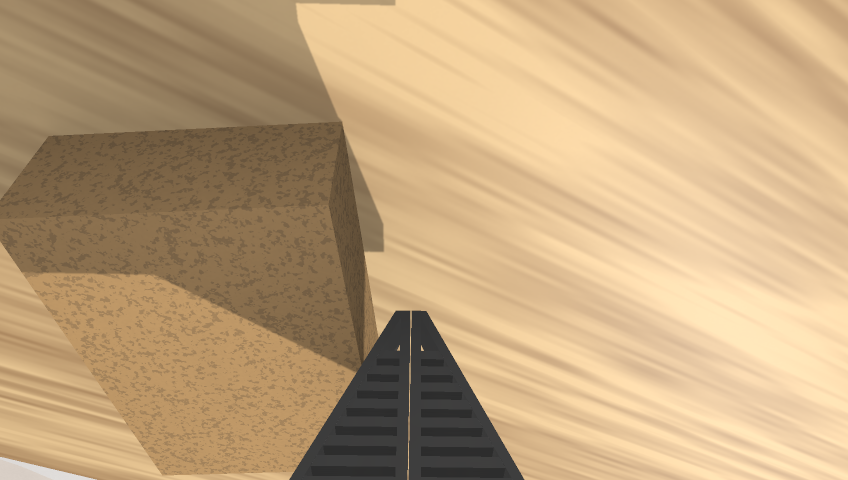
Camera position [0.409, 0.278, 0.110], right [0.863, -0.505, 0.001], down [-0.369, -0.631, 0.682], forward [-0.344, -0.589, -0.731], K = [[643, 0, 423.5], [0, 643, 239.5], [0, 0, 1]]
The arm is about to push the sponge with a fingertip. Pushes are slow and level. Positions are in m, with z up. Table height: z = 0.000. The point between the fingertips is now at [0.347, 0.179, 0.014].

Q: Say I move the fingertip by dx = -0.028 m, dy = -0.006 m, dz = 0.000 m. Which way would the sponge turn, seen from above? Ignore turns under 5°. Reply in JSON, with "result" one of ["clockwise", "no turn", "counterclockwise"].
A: {"result": "clockwise"}

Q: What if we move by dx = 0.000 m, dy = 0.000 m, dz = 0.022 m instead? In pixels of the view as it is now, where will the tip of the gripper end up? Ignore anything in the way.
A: [409, 406]

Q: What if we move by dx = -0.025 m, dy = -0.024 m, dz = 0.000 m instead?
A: [377, 402]
